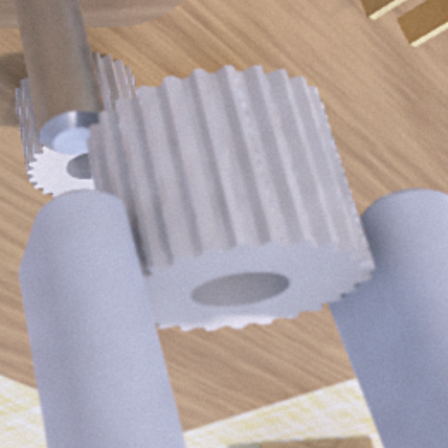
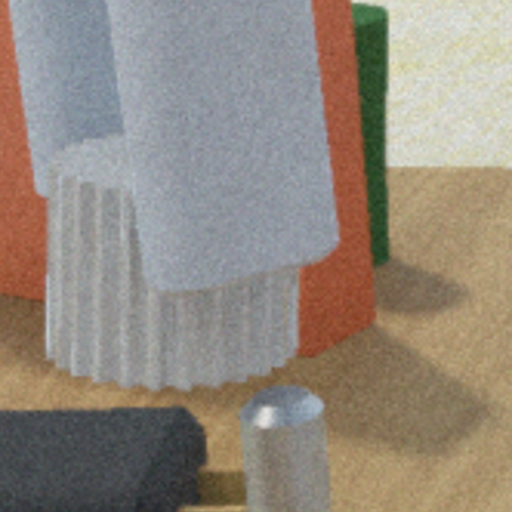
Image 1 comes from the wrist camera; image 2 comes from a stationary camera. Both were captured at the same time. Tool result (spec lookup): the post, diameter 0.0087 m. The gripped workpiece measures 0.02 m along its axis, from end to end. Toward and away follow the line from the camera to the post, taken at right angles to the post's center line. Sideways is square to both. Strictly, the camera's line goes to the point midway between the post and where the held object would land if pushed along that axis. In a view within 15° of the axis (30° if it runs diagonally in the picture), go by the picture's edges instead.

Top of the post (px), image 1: (76, 141)
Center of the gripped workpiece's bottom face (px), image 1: (200, 127)
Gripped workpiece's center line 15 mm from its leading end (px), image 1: (228, 243)
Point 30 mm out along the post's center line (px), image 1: (124, 366)
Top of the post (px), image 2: (280, 396)
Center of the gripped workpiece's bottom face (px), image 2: (172, 347)
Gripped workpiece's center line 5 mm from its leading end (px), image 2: (173, 301)
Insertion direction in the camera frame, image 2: [0.06, 0.98, 0.20]
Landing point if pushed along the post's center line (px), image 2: (174, 373)
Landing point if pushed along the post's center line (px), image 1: (194, 107)
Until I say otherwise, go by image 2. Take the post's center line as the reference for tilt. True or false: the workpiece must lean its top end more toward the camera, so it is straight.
True
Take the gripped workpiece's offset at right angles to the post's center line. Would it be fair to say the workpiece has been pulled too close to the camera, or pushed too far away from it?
pushed
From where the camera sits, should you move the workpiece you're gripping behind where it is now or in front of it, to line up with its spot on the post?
In front
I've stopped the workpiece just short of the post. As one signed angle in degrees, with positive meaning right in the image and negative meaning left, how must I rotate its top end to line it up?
-6°
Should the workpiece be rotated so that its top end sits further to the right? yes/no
no
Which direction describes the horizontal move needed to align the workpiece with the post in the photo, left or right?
Right
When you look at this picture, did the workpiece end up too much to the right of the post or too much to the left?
left
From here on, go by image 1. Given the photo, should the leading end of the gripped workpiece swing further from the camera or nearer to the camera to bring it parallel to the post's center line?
Further
